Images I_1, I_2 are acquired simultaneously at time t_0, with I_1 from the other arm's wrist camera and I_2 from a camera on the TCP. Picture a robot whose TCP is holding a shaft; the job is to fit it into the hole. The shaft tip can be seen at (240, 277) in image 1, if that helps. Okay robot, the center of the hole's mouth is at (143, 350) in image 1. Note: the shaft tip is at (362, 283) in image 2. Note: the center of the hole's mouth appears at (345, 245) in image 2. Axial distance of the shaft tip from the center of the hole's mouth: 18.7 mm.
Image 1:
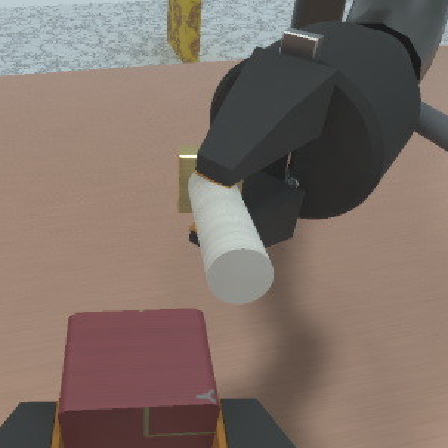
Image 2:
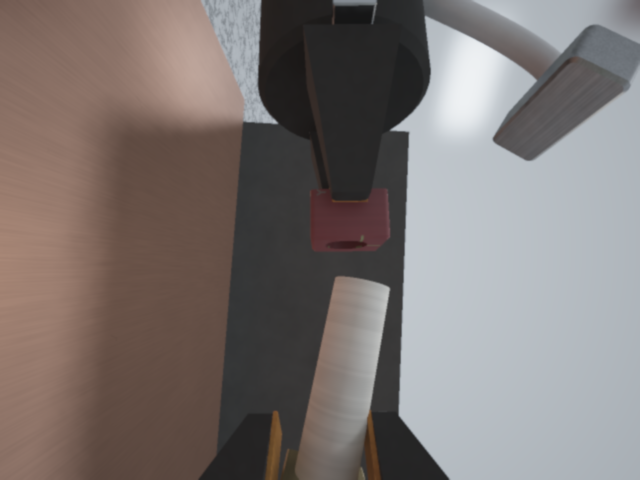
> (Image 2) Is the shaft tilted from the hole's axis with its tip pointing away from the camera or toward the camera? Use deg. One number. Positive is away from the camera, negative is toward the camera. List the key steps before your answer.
If it were straight, the shaft would be seen about 86° from end-on
It's seen about 82° from end-on
Its tail end leans 86 - 82 = 4° toward the camera, so its tip points away from the camera
=> 4

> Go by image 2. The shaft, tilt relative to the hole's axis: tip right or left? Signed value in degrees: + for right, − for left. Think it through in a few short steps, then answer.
Tip at (362, 283)
50 mm back along its center line: (331, 447)
If it were straight, that would be at (368, 448)
The difference has a component of 37.2 px left
At about 3.34 px/mm, that's 37.2 / 3.34 = 11.1 mm
Its tail end leans asin(11.1 / 50) = 13° that way, so its tip points right
=> 13

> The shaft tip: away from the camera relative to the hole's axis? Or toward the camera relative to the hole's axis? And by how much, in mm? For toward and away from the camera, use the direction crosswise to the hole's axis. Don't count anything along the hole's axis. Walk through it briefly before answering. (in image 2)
Image 2: tip at (362, 283), hole at (345, 245)
Image 1: tip at (240, 277), hole at (143, 350)
Let g be the gap along the axis, d the offset away from image 2's camera, and s the offset to the right in image 2
s ≈ 5.6 mm
In image 2 it looks 13.1 mm out along the axis: 0.98 g + 0.19 d = 13.1
In image 1 it looks 27.5 mm across the axis (right is positive): -0.99 d + 0.14 s = 27.5
Solving: g = 18.6 mm, d = -27.0 mm
=> 27.0 mm toward
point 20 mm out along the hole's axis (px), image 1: (140, 282)
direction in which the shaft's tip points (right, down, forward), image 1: [0.00, 0.37, -0.93]
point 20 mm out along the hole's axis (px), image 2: (347, 291)
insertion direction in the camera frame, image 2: [-0.01, -0.98, 0.19]
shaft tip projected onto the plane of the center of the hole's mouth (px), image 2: (359, 229)
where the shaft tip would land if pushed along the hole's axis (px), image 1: (257, 339)
